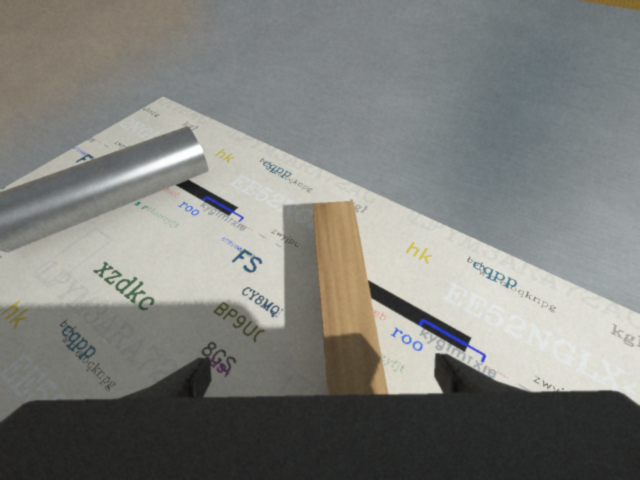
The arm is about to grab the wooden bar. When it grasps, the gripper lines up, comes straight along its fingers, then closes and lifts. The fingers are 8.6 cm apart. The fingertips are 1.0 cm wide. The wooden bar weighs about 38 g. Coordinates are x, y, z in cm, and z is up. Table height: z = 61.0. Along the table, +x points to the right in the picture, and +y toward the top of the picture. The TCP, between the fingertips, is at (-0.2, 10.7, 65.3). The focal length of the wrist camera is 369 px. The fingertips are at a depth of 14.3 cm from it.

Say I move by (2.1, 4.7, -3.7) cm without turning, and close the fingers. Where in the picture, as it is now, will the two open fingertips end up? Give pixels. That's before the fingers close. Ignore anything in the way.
(281, 304) and (439, 301)

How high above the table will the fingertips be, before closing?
0.6 cm

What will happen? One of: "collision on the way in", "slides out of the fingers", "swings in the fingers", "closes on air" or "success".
success

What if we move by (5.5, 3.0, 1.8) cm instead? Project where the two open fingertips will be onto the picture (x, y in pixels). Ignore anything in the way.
(353, 275) and (570, 271)

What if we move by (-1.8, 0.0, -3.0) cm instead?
(186, 391) and (377, 388)
